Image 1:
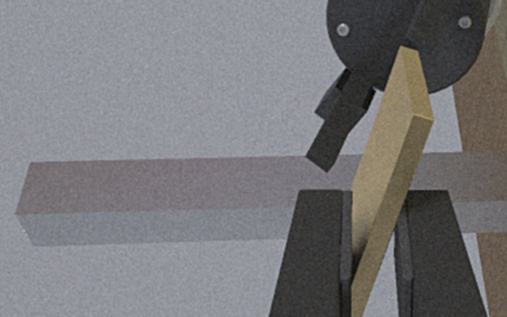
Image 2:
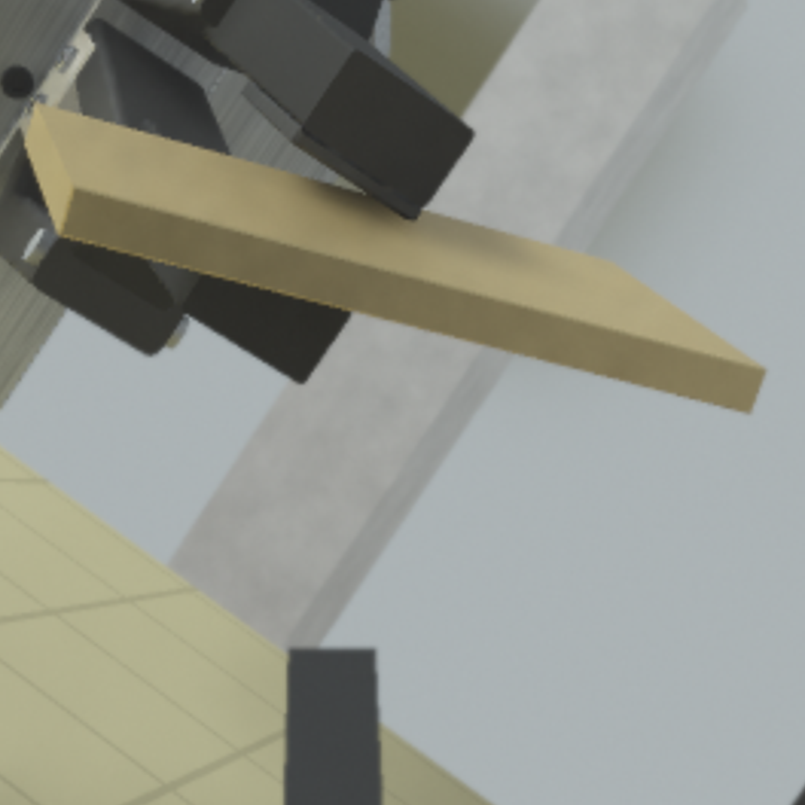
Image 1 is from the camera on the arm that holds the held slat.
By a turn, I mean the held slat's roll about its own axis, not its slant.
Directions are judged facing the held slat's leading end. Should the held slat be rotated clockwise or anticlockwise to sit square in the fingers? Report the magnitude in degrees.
clockwise, 17°
